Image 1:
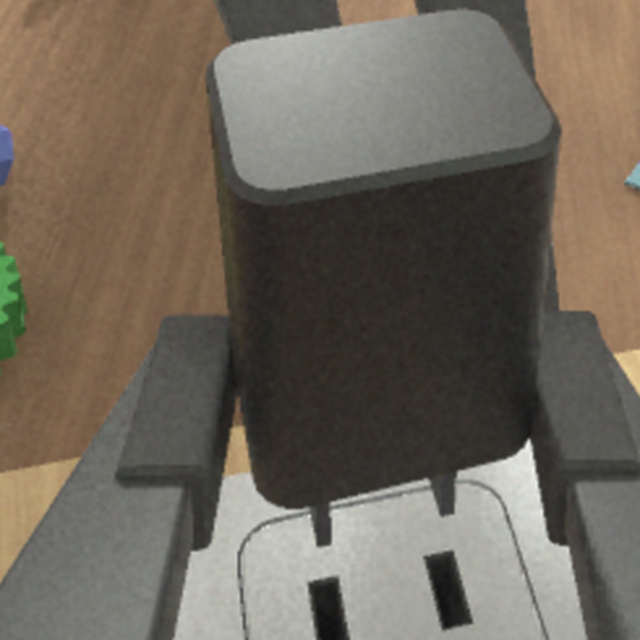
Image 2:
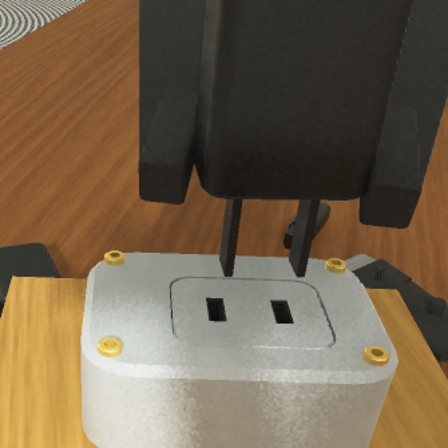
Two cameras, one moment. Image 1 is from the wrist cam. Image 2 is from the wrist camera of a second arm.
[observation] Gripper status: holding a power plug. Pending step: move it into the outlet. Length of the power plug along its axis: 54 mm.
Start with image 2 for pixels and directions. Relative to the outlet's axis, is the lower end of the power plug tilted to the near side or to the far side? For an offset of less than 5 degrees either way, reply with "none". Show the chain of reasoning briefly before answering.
If it were straight, the power plug would be seen about 61° from end-on
It's seen about 62° from end-on
Its top leans 62 - 61 = 1° to the far side, so its lower end points to the near side
Answer: none

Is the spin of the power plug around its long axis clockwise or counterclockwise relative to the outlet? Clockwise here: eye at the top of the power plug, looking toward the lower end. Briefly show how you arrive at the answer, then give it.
Across its lower end, its midline runs from [221, 269] to [300, 269]
Matched to the outlet, that would run from [221, 268] to [300, 270]
So it's rolled about 2° counterclockwise
Answer: counterclockwise

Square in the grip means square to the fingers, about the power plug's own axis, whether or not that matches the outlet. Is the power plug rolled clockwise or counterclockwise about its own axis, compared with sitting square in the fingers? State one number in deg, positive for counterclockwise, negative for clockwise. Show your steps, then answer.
Across its lower end, its midline runs from [221, 269] to [300, 269]
Square in the fingers, that would run from [221, 264] to [301, 274]
So it's rolled about 14° counterclockwise
Answer: 14

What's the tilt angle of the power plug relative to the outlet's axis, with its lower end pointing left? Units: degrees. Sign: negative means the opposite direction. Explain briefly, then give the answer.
Lower end at [260, 269]
30 mm back along its center line: [288, 94]
If it were straight, that would be at [291, 96]
The difference has a component of 3.0 px left
At about 6.69 px/mm, that's 3.0 / 6.69 = 0.4 mm
Its top leans asin(0.4 / 30) = 1° that way, so its lower end points right
Answer: -1

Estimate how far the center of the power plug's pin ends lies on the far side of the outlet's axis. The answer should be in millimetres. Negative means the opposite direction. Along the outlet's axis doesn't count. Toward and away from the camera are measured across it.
-3.5
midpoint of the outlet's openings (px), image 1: [388, 602]
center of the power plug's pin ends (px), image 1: [379, 504]
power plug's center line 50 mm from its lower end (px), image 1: [378, 128]
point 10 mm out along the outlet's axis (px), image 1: [387, 543]
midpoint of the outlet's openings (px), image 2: [248, 310]
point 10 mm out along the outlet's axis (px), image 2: [256, 264]
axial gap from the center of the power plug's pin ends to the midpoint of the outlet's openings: 11.1 mm
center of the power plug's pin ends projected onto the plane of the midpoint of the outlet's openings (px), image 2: [251, 321]
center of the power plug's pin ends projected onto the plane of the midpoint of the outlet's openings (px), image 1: [381, 570]
